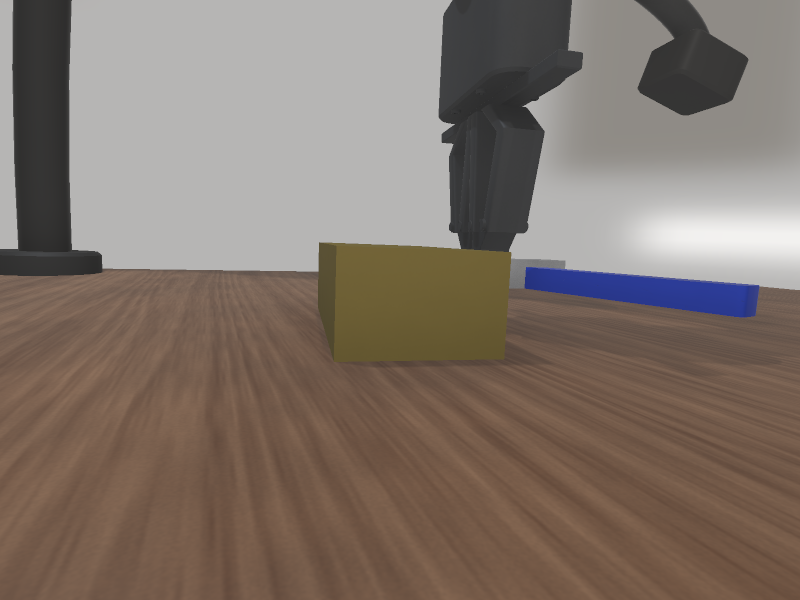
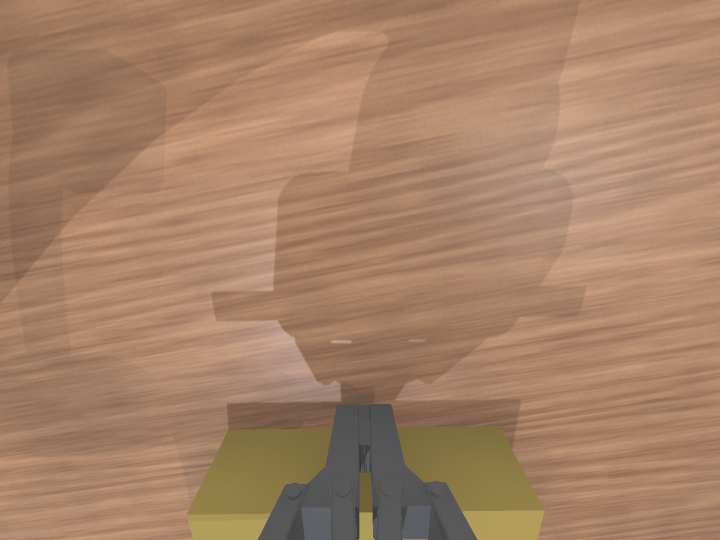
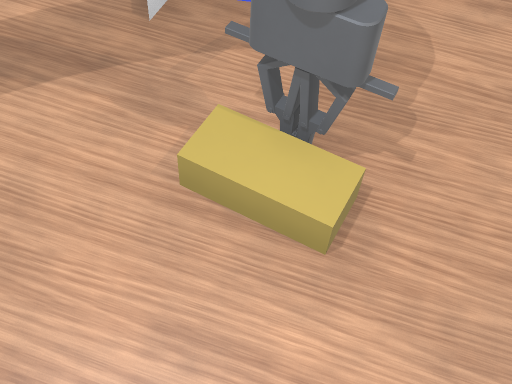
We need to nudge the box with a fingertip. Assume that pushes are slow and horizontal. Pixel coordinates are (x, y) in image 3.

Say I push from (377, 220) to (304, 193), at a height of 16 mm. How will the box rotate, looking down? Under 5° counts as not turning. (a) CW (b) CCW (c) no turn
c
